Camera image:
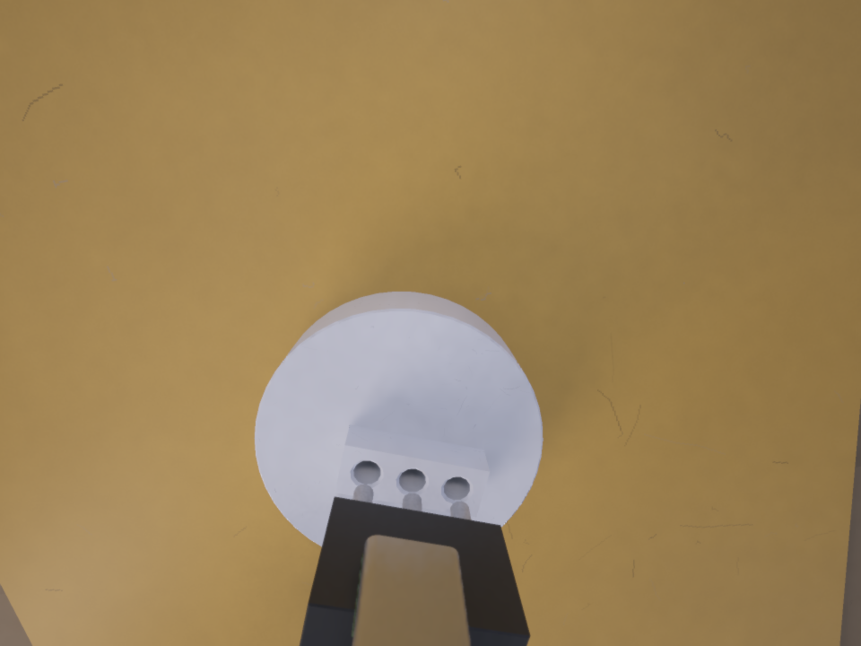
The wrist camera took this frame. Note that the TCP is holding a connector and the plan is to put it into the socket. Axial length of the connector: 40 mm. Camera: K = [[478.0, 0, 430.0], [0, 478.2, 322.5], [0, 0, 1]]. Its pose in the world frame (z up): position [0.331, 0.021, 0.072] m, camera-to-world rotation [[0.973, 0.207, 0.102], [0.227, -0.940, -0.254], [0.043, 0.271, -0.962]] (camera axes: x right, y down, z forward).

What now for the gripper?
It's lined up and straight, so guide it straight in.
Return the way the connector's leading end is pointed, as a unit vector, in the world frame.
[0.00, 0.00, -1.00]
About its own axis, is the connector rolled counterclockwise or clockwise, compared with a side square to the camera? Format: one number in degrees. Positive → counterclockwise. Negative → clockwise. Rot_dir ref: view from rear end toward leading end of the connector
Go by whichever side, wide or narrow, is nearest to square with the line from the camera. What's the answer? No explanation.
-13
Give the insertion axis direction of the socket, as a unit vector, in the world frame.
[0.00, 0.00, -1.00]
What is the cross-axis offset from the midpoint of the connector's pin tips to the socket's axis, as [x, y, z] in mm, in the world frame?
[0.1, 0.2, 0.0]
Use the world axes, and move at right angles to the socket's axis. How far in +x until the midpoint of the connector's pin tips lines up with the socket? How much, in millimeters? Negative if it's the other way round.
0
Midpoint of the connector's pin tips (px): (412, 501)
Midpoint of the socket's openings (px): (412, 482)
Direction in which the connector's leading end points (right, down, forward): [-0.04, -0.27, 0.96]
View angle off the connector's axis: 36°
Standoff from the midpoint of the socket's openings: 8 mm
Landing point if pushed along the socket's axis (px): (411, 482)
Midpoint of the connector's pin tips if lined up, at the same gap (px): (412, 500)
